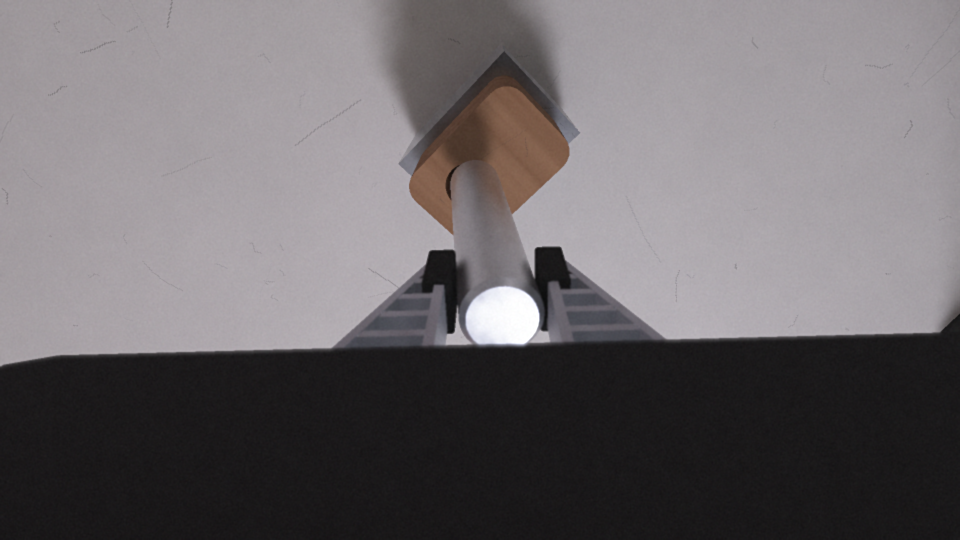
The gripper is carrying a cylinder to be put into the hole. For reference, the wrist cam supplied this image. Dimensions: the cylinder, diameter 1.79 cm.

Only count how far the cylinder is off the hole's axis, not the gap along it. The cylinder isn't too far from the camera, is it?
No, it isn't.
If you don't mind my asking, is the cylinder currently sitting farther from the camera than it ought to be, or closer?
closer
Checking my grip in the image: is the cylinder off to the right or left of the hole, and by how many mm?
Right, 2 mm
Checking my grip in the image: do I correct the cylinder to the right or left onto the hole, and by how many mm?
Left, 2 mm
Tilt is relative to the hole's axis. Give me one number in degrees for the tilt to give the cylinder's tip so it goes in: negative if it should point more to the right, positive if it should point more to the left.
-4°
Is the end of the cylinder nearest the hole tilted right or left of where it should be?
left
